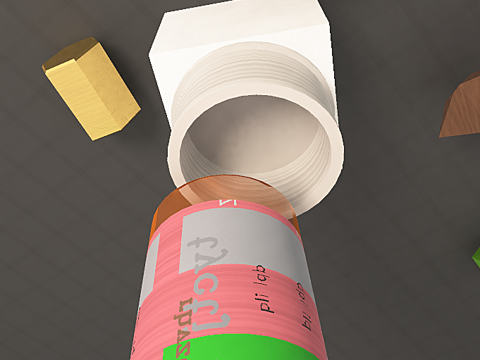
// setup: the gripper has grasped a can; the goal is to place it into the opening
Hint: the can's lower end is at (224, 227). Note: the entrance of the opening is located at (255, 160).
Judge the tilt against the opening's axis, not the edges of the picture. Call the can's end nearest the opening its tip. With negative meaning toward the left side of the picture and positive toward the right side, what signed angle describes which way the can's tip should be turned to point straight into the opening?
+2°

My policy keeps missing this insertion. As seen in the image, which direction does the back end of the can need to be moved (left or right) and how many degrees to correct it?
Left, 2 degrees

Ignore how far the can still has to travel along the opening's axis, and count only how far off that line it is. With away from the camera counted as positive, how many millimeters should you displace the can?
-20 mm

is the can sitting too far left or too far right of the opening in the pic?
too far left

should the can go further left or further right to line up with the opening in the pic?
further right

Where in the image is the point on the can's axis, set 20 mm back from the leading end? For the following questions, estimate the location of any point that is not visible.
(226, 274)

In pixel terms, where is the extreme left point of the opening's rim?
(179, 161)

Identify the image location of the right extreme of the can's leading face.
(290, 224)

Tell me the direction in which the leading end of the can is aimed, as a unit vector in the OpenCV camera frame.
[-0.03, -0.48, 0.88]

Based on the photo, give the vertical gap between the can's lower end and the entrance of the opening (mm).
12

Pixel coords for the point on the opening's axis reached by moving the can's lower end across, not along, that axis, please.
(256, 183)

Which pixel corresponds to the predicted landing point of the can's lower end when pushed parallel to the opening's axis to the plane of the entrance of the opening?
(225, 202)
